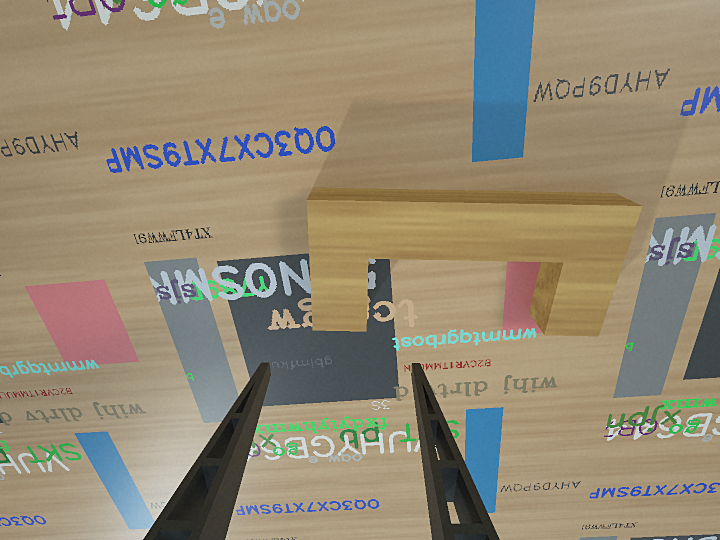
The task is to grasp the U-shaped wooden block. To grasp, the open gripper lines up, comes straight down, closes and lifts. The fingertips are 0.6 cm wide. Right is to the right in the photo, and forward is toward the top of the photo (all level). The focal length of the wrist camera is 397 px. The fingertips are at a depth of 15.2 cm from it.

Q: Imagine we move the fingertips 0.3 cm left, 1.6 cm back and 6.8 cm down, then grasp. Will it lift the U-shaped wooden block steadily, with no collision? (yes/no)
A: yes

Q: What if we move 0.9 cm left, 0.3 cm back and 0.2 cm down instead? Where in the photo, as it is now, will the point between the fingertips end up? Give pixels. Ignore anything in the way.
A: (318, 370)

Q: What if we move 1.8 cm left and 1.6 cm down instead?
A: (301, 342)

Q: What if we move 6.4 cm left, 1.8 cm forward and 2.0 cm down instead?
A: (186, 300)

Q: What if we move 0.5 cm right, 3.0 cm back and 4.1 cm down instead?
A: (357, 361)
